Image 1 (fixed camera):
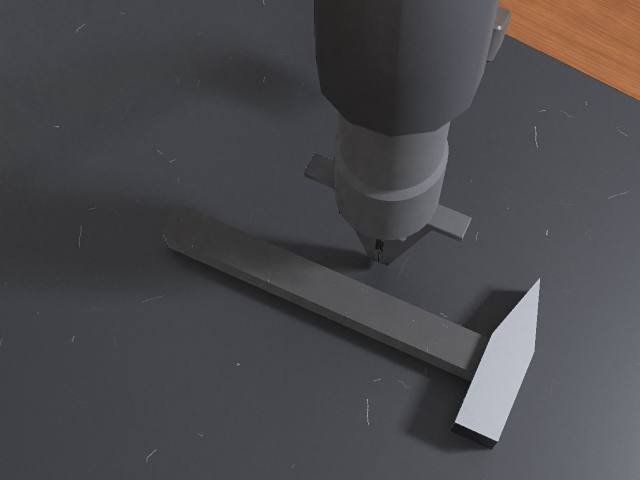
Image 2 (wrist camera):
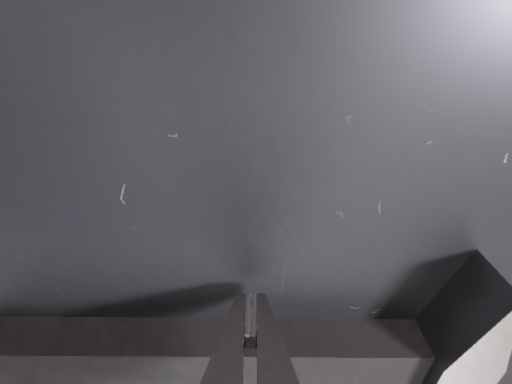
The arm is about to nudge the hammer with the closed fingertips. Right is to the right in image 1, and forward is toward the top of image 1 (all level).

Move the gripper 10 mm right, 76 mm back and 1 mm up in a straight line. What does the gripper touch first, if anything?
The hammer
